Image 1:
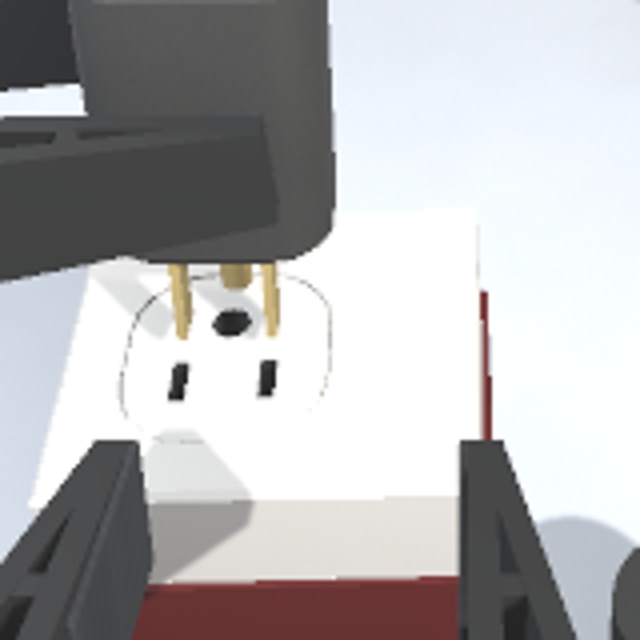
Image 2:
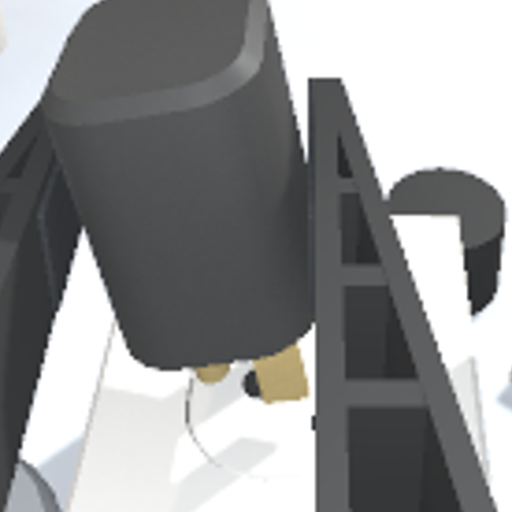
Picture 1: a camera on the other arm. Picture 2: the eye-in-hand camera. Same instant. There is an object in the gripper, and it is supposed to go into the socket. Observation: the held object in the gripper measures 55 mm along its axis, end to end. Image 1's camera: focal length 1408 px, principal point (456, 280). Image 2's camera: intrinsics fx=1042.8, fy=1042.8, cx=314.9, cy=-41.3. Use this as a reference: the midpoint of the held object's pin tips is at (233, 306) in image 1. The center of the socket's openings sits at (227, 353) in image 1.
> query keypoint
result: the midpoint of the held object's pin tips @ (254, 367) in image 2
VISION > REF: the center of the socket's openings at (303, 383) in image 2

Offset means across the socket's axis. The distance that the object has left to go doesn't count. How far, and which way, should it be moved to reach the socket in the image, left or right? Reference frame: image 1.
2.5 mm left

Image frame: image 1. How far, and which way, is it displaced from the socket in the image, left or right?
2.5 mm right

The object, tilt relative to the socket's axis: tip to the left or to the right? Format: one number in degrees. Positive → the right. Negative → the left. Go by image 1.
-6

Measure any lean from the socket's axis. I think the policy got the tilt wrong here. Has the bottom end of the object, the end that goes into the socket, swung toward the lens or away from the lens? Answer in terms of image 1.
toward

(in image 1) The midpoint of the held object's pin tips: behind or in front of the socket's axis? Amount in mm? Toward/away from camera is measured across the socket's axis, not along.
6.5 mm behind

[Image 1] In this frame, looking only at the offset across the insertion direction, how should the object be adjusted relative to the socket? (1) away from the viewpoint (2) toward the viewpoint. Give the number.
2

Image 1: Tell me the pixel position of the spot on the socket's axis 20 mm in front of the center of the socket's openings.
(202, 255)

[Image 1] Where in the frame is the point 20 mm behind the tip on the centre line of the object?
(221, 190)

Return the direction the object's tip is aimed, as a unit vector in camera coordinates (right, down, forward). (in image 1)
[-0.01, 0.82, 0.57]

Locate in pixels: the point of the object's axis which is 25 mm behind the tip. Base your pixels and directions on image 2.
(214, 230)

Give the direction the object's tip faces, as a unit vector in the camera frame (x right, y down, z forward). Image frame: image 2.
[0.19, 0.89, 0.41]

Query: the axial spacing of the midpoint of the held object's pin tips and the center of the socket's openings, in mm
2.4

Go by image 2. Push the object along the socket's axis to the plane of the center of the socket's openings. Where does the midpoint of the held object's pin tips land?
(254, 379)

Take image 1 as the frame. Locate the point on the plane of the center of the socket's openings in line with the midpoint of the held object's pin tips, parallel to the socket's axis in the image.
(236, 317)
